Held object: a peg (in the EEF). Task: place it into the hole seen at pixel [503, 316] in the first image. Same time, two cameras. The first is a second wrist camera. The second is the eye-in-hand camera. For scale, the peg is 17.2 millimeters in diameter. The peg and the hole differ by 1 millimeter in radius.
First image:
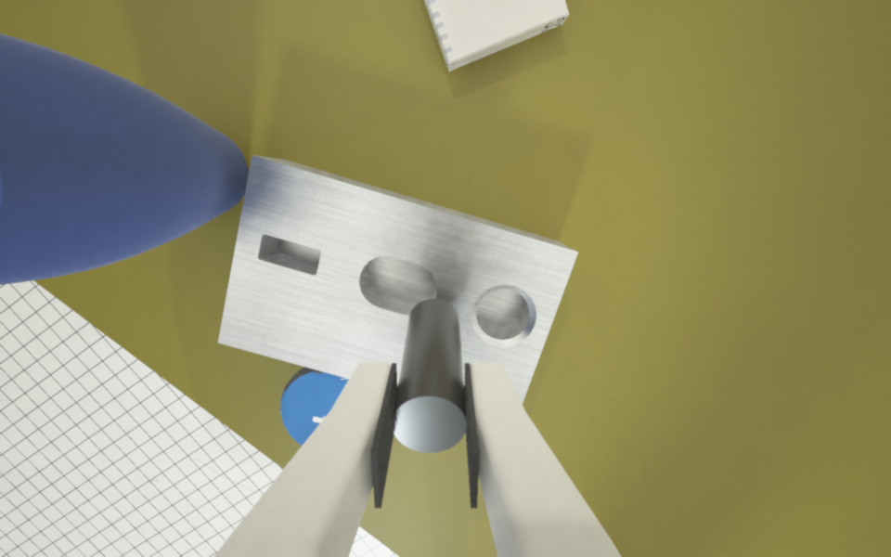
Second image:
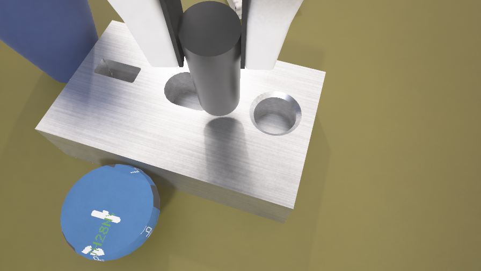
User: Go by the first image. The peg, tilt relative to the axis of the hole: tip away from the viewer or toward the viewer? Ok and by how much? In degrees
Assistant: toward, 12 deg
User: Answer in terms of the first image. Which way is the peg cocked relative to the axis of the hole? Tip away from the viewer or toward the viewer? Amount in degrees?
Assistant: toward, 12 deg
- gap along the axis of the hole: 9.8 mm
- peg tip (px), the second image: [219, 96]
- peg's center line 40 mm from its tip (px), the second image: [211, 42]
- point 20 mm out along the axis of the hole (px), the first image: [511, 336]
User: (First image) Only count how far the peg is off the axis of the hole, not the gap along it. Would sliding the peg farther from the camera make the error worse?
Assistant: No
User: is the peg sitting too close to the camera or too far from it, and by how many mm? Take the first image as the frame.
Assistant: too close to the camera, 4.7 mm
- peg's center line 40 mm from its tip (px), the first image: [430, 404]
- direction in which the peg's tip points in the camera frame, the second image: [-0.01, 0.27, 0.96]
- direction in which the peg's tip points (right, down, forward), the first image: [0.00, -0.42, 0.91]
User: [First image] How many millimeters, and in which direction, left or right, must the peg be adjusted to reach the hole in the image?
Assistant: 24.0 mm, right
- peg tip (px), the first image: [434, 321]
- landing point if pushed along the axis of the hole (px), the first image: [435, 312]
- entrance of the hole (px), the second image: [275, 112]
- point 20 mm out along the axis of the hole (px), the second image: [280, 85]
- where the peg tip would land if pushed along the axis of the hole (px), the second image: [220, 109]
